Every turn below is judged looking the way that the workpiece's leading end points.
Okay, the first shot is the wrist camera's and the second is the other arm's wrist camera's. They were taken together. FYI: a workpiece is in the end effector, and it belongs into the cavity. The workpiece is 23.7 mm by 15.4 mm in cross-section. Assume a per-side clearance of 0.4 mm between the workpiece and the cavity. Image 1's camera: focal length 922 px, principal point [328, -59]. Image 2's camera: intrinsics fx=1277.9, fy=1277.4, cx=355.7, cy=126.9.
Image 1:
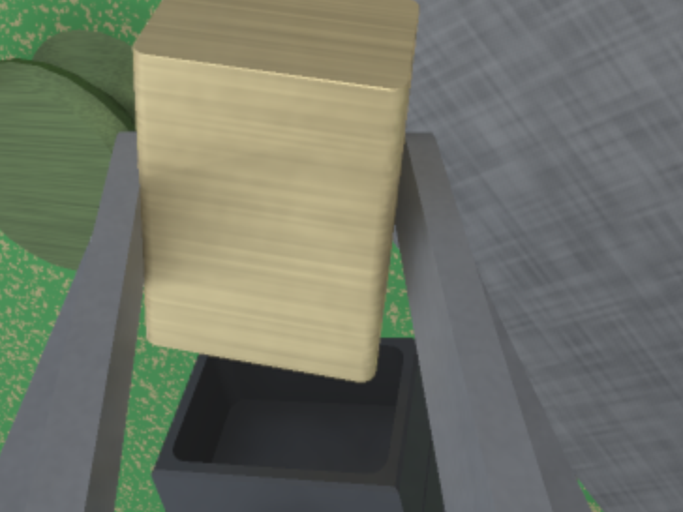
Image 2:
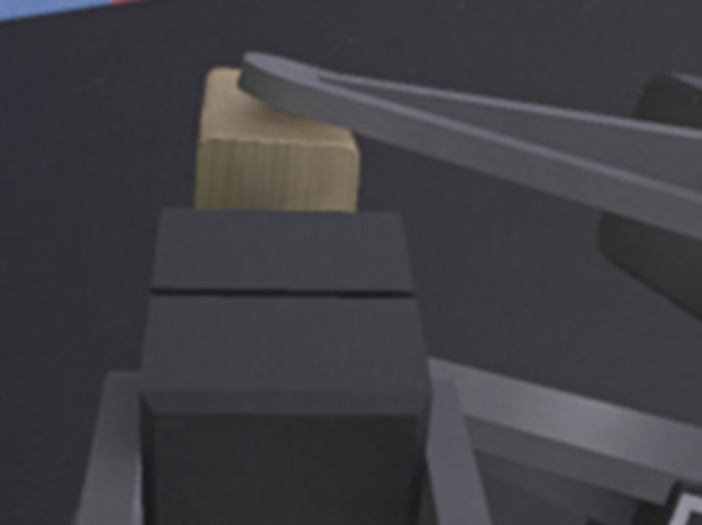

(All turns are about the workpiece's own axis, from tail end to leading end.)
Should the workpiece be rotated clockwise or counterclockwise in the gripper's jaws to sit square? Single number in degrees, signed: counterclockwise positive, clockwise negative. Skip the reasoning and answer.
+13
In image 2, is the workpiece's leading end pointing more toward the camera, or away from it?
toward
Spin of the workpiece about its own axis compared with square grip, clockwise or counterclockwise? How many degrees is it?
clockwise, 13 degrees
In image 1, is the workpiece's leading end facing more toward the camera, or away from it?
away
